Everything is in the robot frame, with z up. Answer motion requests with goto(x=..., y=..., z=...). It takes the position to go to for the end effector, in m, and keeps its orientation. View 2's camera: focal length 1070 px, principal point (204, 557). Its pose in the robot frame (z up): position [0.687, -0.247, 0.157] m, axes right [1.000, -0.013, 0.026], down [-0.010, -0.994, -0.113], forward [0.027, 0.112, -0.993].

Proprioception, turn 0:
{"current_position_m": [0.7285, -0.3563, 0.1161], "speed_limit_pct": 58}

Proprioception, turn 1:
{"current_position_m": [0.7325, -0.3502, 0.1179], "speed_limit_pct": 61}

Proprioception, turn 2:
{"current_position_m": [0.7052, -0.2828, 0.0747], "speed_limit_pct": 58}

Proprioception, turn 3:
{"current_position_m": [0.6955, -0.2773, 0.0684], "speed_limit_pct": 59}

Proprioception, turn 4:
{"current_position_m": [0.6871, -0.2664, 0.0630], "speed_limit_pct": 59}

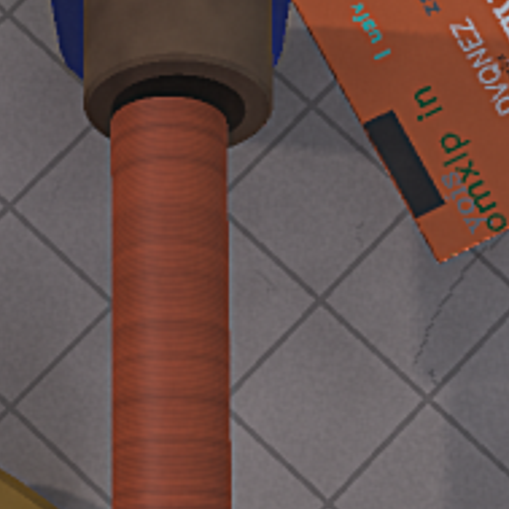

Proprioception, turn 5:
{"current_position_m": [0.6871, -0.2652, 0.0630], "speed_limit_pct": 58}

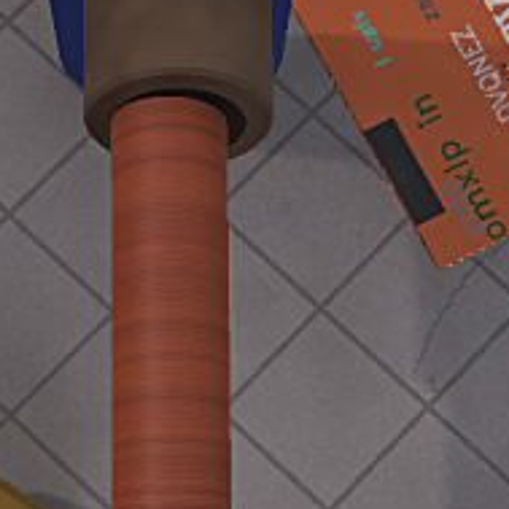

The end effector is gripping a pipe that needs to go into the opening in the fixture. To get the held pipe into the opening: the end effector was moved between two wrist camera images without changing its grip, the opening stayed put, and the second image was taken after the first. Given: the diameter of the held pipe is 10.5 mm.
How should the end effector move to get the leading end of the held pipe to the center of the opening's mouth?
goto(x=0.6880, y=-0.2649, z=0.0625)
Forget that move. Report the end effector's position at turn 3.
[0.6955, -0.2773, 0.0684]
